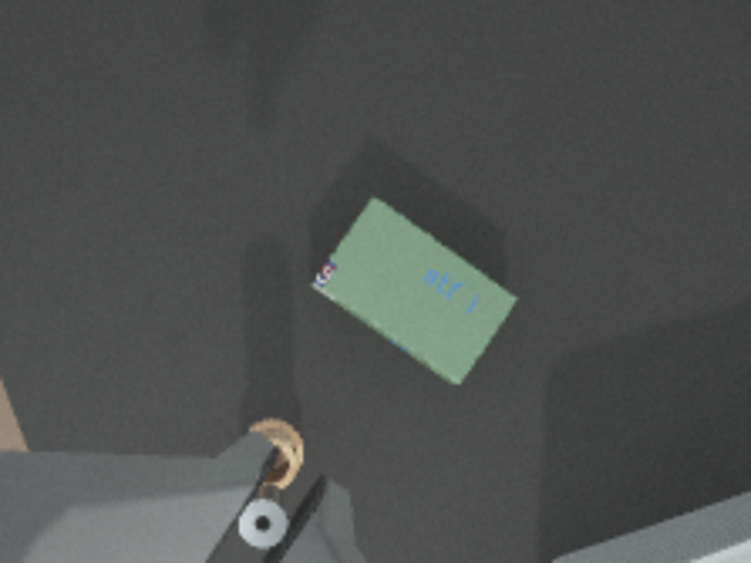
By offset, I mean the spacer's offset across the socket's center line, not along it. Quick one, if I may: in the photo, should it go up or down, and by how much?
Up, 4 mm

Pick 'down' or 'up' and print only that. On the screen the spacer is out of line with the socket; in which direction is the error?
down
